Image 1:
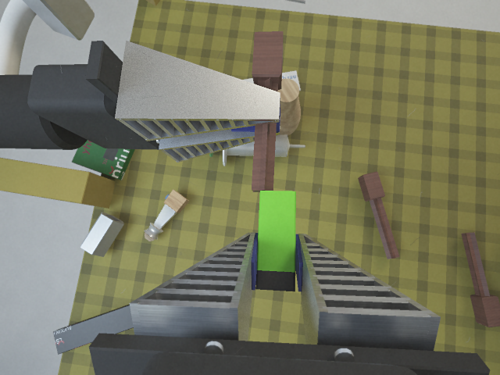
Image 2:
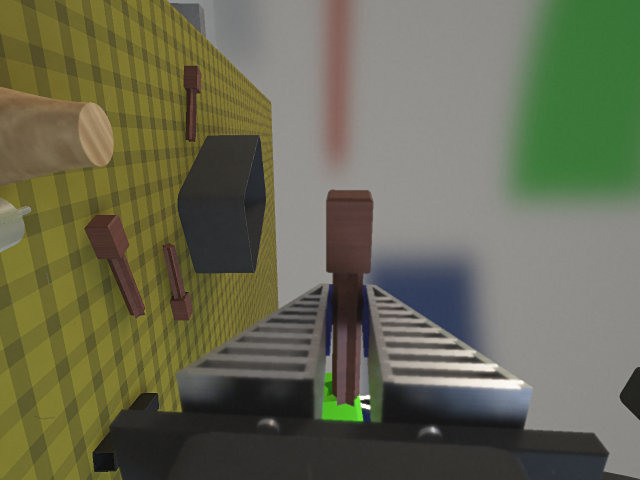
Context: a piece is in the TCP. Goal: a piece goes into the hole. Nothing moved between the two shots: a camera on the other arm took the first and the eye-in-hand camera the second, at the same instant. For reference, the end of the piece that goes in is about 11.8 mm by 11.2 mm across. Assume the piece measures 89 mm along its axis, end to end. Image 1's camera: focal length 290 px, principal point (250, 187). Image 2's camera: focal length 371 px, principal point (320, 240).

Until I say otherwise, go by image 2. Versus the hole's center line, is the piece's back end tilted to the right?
Yes
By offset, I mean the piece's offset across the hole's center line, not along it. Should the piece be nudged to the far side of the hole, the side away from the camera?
Yes
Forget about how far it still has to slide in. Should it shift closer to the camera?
No
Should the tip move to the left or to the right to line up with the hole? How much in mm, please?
Left, 3 mm
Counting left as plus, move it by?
3 mm
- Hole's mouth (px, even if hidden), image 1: (278, 195)
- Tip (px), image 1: (261, 191)
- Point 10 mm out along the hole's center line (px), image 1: (278, 178)
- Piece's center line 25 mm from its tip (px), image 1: (263, 146)
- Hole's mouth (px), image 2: (337, 385)
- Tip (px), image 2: (345, 397)
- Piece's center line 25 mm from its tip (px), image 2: (346, 348)
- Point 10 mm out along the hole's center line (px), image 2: (334, 367)
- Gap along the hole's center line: 1 mm
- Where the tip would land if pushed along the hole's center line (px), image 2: (345, 399)
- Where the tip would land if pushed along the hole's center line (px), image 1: (261, 193)
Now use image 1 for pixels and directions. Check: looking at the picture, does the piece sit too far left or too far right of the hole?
Too far left
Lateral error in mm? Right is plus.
-9 mm
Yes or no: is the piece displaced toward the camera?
Yes
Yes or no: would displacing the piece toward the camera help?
No
